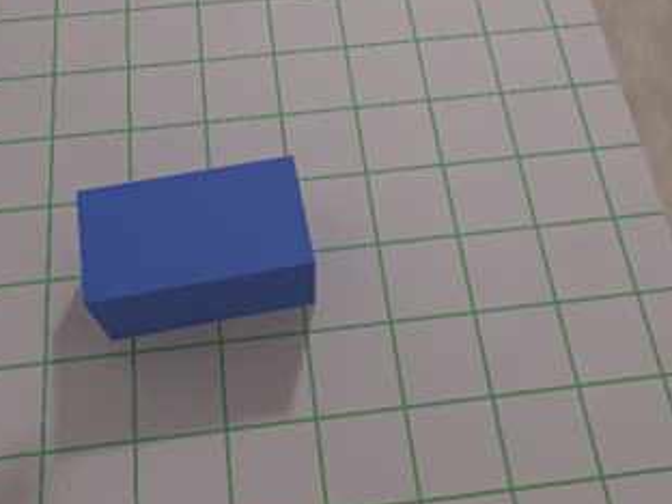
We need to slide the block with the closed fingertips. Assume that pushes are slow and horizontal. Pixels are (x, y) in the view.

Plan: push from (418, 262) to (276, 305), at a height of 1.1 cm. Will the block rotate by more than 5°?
Yes.
